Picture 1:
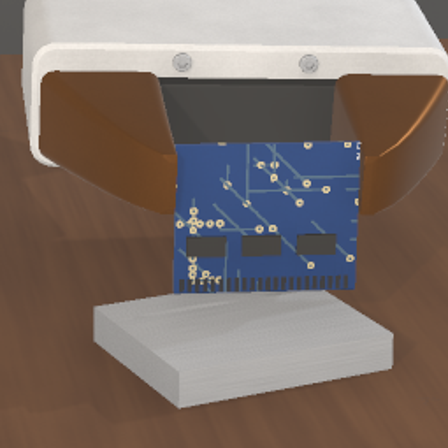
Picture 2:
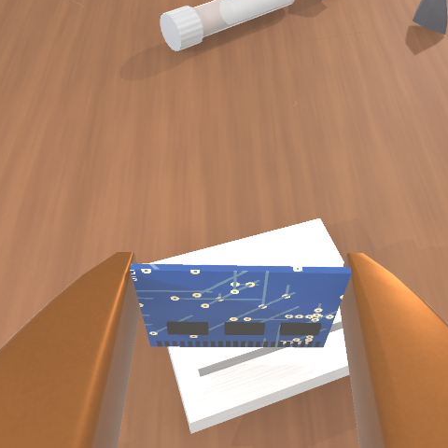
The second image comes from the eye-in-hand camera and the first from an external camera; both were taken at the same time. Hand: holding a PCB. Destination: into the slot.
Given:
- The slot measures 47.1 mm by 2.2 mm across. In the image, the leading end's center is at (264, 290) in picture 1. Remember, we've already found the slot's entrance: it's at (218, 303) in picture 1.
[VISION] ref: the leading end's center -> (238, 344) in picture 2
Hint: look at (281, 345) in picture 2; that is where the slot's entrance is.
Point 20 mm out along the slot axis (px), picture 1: (218, 228)
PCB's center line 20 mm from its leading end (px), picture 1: (266, 216)
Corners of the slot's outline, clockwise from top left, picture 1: (131, 316), (297, 288), (301, 291), (135, 319)
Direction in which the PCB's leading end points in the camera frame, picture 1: [-0.02, 0.95, 0.31]
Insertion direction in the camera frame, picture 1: [-0.01, 0.95, 0.32]
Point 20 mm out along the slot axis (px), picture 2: (289, 311)
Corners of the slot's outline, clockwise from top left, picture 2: (197, 369), (353, 316), (357, 323), (200, 376)
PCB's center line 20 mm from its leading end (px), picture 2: (240, 310)
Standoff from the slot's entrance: 2.6 mm
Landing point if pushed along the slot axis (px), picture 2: (238, 348)
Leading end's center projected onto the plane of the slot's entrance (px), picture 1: (264, 300)
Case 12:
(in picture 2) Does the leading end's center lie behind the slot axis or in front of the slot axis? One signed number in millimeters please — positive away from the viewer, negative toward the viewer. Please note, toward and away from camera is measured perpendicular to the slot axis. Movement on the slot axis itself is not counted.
-3.1
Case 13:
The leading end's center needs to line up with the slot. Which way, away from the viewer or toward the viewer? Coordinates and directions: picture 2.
Away
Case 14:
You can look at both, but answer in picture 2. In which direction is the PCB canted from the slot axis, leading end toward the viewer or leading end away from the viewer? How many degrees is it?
0°
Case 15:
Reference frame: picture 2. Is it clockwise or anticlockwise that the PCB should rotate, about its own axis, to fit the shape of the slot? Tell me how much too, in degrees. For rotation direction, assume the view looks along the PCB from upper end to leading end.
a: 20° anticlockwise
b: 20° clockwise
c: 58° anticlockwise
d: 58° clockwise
a
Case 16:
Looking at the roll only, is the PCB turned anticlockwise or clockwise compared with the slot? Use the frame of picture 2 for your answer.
Clockwise
